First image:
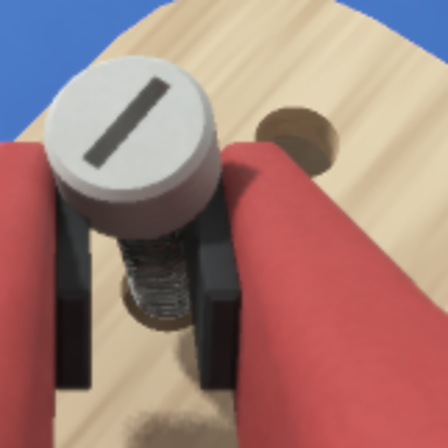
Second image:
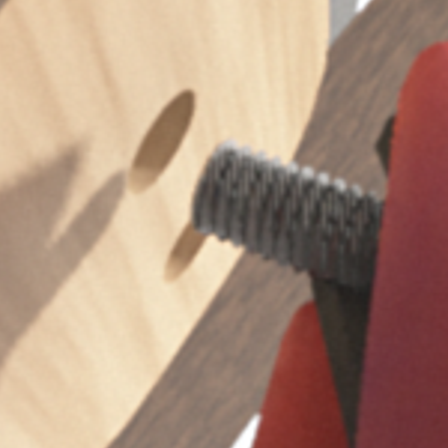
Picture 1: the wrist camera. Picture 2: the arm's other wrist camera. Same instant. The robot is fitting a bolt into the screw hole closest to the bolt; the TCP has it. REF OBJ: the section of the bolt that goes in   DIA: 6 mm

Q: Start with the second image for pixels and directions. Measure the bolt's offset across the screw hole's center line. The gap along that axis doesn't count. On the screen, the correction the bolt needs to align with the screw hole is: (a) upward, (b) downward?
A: (a) upward
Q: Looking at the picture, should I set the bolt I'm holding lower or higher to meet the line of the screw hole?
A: higher
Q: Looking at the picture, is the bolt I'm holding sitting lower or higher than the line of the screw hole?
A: lower
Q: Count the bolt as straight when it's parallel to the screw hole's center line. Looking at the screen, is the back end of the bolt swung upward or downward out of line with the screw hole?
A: upward
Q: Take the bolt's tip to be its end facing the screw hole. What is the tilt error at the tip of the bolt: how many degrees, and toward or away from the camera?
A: 4° away from the camera
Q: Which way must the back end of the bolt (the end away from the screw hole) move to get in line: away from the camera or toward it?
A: Away from the camera
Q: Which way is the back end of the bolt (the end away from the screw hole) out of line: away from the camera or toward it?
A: Toward it
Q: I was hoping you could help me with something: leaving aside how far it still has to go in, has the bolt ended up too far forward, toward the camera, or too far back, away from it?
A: forward
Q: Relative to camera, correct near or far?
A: Far
